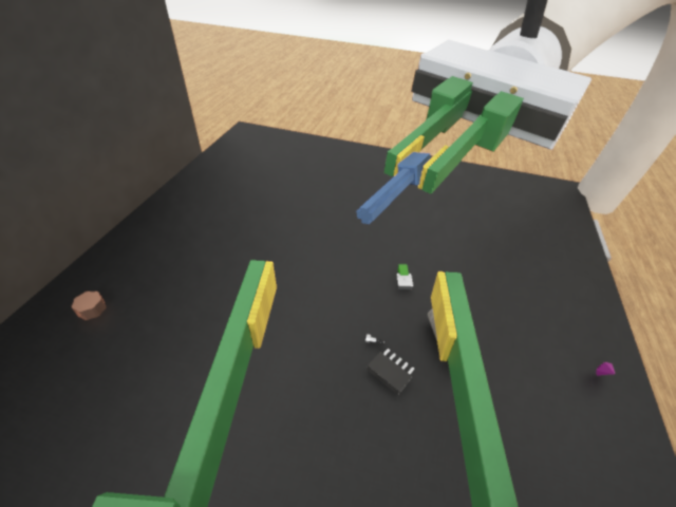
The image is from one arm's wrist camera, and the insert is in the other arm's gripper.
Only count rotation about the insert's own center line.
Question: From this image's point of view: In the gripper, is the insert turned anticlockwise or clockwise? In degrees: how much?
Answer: anticlockwise, 18 deg
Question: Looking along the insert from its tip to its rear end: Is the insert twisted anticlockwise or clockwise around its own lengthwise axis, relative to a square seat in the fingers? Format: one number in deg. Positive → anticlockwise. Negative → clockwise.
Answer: 18
